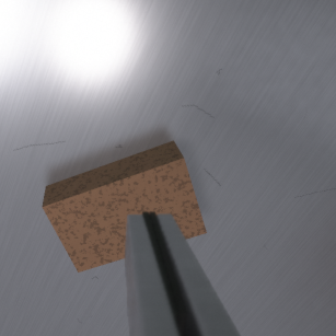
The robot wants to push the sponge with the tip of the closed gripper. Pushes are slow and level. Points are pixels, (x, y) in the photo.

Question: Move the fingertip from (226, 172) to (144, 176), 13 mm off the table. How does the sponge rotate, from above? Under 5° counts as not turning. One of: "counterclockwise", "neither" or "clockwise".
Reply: counterclockwise
